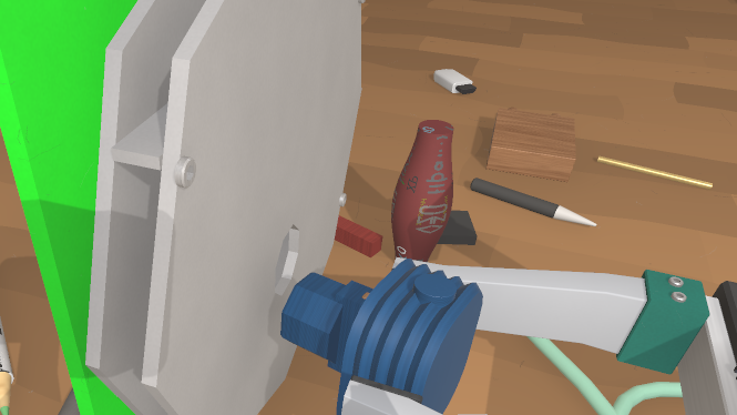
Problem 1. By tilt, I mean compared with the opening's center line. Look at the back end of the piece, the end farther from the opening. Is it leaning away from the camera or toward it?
Toward it
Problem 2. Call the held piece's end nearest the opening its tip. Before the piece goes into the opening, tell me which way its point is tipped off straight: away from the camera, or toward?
Away
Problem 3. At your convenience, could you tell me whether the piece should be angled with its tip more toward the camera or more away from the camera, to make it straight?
Toward
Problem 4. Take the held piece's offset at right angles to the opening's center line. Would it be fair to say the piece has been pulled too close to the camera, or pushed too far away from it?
pulled
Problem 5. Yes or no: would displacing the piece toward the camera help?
No
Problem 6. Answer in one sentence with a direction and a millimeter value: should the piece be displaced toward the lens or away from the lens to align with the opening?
It should be displaced 10.5 mm away from the lens.
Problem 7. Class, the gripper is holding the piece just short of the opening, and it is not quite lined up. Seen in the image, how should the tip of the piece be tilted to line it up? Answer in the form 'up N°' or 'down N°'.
down 8°
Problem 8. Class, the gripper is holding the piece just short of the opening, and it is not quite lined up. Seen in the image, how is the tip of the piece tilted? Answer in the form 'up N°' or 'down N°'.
up 8°
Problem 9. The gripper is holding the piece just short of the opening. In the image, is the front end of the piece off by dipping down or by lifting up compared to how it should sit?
up
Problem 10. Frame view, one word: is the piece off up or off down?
down
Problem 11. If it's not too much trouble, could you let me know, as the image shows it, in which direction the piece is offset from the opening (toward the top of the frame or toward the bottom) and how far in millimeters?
Toward the bottom of the frame, 14.9 mm
